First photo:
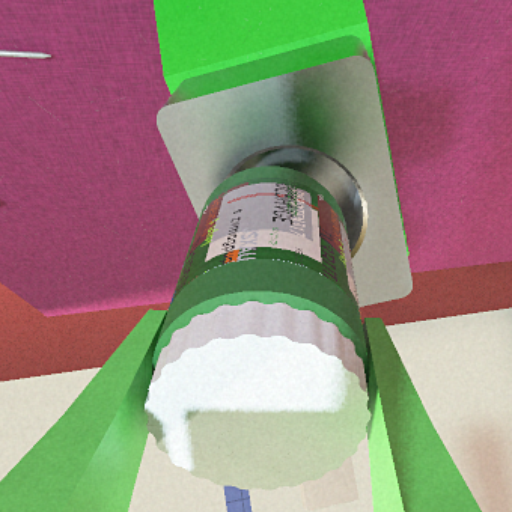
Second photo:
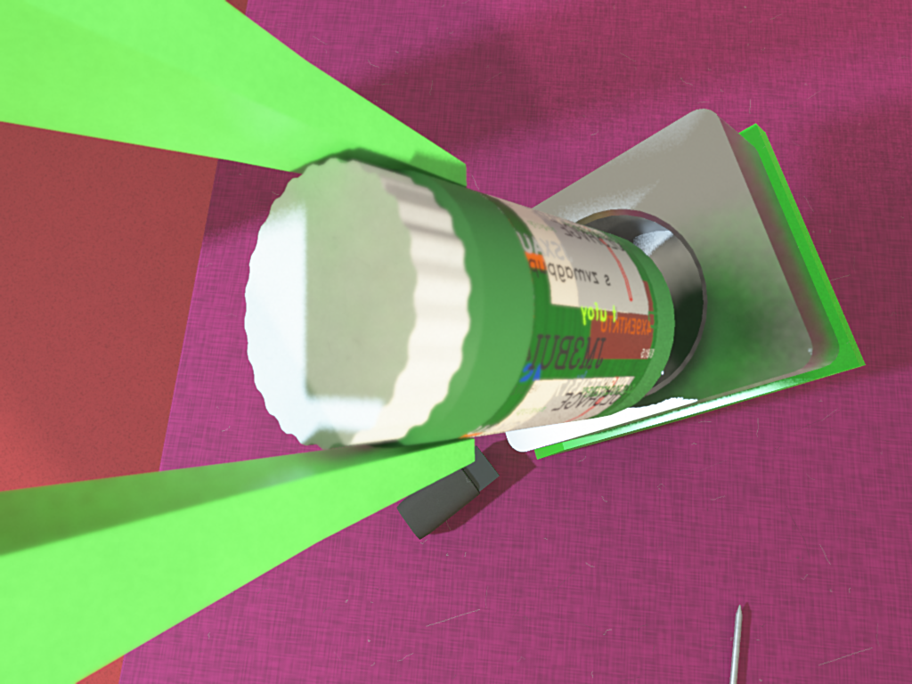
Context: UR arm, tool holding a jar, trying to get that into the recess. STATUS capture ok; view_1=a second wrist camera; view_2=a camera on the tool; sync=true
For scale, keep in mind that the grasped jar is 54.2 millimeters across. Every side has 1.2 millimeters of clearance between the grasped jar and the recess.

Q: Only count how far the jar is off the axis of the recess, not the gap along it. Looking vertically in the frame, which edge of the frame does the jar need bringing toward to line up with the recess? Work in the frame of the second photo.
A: The top edge

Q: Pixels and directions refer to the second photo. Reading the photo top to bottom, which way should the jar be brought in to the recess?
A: Toward the top

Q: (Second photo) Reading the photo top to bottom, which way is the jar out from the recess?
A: Toward the bottom
